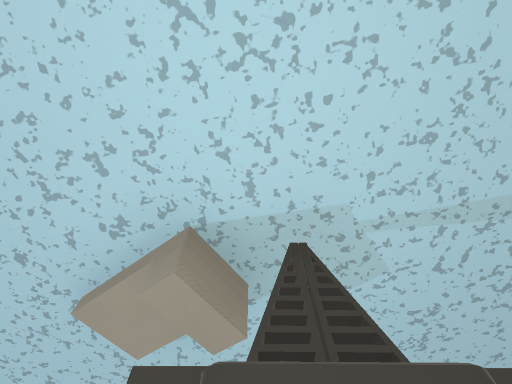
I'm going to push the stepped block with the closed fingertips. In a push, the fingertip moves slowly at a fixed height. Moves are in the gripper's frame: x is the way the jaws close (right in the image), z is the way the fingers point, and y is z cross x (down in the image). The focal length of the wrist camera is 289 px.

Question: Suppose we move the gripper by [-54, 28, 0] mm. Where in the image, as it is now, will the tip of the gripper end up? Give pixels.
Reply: [202, 284]

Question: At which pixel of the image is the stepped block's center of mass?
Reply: [172, 298]

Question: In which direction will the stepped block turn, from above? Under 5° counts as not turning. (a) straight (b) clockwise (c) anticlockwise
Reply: a

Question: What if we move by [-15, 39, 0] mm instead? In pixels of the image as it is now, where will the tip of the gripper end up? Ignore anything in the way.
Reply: [267, 298]

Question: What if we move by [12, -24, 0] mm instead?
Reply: [324, 209]

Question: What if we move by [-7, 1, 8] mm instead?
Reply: [283, 240]

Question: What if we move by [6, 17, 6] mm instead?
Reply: [304, 265]

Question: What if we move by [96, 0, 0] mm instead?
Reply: [469, 250]
